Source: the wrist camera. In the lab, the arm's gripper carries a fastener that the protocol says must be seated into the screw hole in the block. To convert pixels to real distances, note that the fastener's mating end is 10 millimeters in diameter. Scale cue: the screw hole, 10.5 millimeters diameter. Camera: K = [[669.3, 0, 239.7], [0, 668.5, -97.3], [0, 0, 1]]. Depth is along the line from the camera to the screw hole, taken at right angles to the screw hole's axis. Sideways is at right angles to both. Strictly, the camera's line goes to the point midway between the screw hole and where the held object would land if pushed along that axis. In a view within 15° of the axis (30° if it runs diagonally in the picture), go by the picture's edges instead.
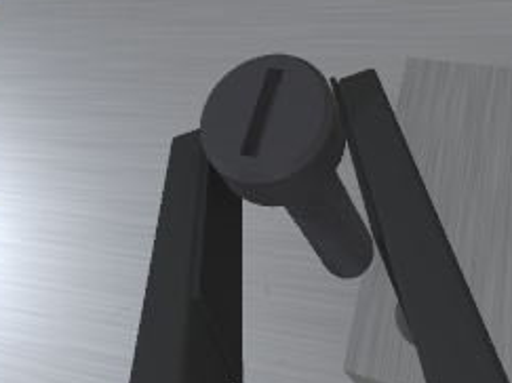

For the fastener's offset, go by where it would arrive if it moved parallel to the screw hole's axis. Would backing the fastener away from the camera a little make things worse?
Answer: Yes
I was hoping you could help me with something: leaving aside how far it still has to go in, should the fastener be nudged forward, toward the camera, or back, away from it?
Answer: forward
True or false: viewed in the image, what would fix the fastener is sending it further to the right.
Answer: True
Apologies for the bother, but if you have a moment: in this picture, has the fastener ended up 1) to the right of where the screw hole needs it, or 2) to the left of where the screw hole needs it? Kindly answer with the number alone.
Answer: 2
